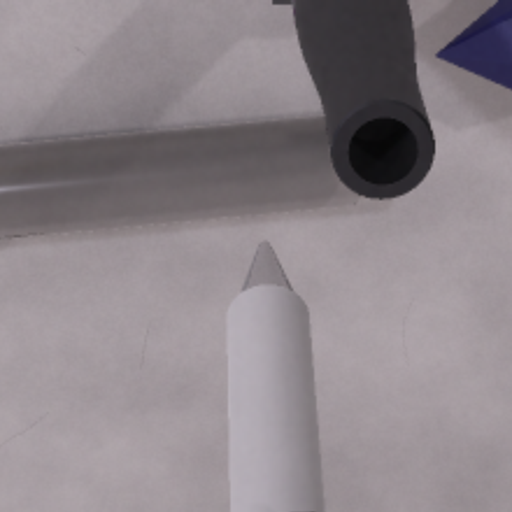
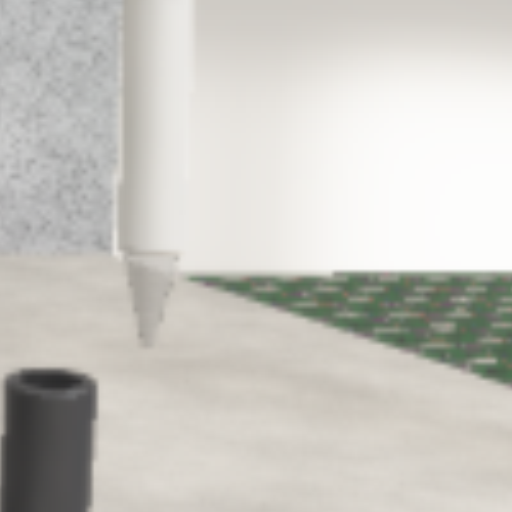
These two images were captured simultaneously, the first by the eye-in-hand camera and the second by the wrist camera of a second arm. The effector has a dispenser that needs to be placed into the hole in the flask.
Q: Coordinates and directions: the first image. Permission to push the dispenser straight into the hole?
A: Not yet. Swing the dispenser's tail end 9° to the near side, pivoting on its tip. Move the dispenser 18.7 mm right and 10.9 mm to the near side. Then push it straight in.
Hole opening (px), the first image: [383, 151]
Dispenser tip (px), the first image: [264, 246]
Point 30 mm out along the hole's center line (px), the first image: [406, 251]
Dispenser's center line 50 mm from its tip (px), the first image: [277, 494]
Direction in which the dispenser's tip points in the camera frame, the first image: [-0.10, -0.75, 0.66]
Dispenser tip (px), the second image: [147, 347]
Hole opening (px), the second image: [51, 380]
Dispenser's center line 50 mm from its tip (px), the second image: [157, 44]
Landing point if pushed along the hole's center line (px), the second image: [146, 360]
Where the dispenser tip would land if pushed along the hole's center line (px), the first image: [264, 239]
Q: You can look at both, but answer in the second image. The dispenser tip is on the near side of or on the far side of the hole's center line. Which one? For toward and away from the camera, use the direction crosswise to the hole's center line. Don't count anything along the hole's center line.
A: Far side
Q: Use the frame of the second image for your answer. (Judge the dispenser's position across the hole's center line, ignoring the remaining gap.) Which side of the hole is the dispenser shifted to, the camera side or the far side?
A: The far side, 15.5 mm.
